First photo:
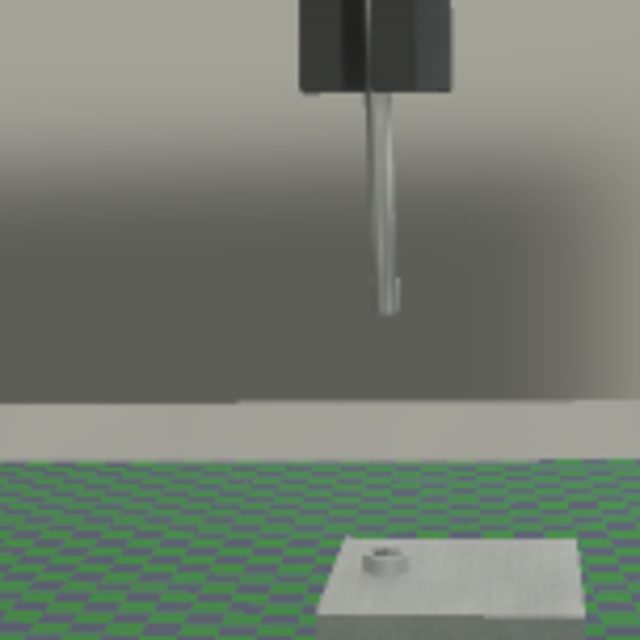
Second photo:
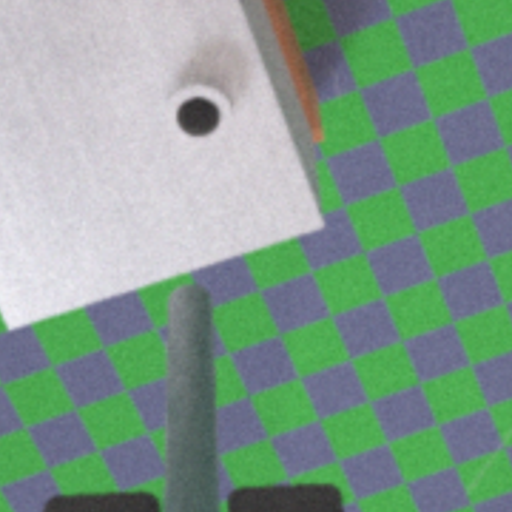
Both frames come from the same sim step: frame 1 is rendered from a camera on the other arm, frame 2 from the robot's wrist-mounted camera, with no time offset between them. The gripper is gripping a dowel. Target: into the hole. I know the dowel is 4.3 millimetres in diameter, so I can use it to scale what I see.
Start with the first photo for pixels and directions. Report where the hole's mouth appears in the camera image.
(386, 552)
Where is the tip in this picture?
(385, 312)
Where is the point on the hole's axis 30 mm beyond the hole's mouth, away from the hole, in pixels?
(384, 380)
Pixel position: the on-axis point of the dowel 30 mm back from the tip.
(379, 133)
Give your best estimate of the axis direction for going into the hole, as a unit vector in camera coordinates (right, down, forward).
[0.03, 0.98, 0.19]
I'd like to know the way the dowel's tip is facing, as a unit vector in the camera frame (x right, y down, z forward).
[0.04, 0.99, 0.17]
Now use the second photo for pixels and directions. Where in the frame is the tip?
(190, 303)
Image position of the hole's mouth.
(198, 117)
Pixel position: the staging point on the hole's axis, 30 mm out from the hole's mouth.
(194, 239)
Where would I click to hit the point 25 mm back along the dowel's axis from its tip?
(191, 475)
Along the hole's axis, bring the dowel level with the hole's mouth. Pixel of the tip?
(197, 119)
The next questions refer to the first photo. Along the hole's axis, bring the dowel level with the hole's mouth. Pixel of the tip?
(387, 551)
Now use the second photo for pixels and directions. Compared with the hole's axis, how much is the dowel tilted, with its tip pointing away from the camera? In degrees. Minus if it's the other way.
-1
